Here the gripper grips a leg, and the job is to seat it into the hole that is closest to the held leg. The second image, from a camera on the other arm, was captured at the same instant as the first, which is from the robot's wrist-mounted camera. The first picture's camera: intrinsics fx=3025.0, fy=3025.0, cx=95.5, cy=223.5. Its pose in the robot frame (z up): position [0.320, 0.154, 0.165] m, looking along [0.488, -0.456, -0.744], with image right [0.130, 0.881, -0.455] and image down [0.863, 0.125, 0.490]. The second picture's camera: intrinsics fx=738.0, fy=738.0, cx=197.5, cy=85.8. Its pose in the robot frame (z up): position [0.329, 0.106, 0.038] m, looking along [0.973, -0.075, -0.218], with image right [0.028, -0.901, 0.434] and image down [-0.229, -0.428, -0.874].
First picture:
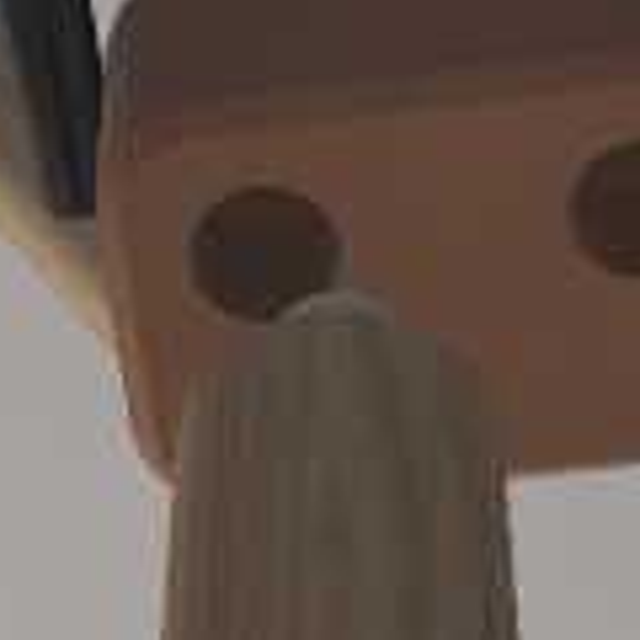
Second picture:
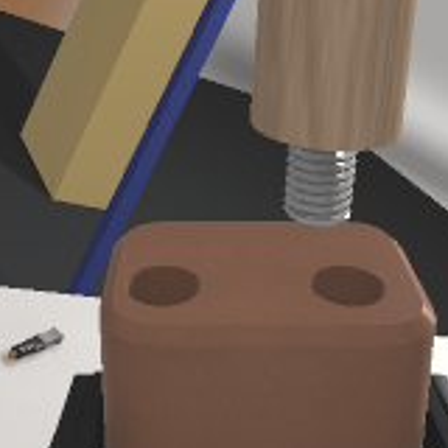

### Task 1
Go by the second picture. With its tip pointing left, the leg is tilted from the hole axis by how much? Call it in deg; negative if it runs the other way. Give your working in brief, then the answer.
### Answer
Tip at (316, 211)
30 mm back along its center line: (334, 12)
If it were straight, that would be at (326, 12)
The difference has a component of 7.8 px right
At about 7.44 px/mm, that's 7.8 / 7.44 = 1.0 mm
Its back end leans asin(1.0 / 30) = 2° that way, so its tip points left
=> +2

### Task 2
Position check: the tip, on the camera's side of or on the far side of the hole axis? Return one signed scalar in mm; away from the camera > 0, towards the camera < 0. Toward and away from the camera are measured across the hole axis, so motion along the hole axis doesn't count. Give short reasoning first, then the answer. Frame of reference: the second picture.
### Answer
The second picture: tip at (316, 211), hole at (347, 285)
The first picture: tip at (338, 351), hole at (264, 255)
Let g be the gap along the axis, d the offset away from the second picture's camera, and s the offset to the right in the second picture
s ≈ -5.1 mm
In the second picture it looks 10.0 mm out along the axis: 0.85 g + 0.52 d + 0.01 s = 10.0
In the first picture it looks 6.8 mm out along the axis: 0.45 g + 0.89 d - 0.09 s = 6.8
Solving: g = 10.8 mm, d = 1.7 mm
=> +1.7

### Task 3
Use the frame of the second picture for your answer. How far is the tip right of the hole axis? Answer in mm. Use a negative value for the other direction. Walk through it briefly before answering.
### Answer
Tip at (316, 211), hole at (347, 285)
Gap along the axis ≈ 10.7 mm
Pushed straight in, it lands at (313, 275)
Its miss has a component of 34.6 px left
Scale that way ≈ 6.76 px/mm
Offset = 34.6 / 6.76 = 5.1 mm
=> -5.1
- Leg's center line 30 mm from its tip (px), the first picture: (339, 588)
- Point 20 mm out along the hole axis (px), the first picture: (269, 389)
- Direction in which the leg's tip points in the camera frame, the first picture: [0.07, -0.44, 0.90]
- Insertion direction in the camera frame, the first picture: [0.04, -0.44, 0.90]
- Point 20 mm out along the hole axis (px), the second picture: (355, 160)
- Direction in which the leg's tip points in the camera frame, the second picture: [-0.03, 0.95, 0.29]
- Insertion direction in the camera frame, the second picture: [0.00, 0.96, 0.29]
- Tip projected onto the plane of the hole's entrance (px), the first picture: (333, 281)

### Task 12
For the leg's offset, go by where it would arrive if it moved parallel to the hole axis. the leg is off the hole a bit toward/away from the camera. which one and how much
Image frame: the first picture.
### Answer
away, 2.4 mm

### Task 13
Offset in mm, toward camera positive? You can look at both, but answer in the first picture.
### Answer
-2.4 mm

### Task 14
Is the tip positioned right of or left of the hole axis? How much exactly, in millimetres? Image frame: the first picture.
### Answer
Right, 4.9 mm

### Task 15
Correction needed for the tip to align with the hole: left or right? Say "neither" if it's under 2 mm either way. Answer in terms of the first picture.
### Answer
Left
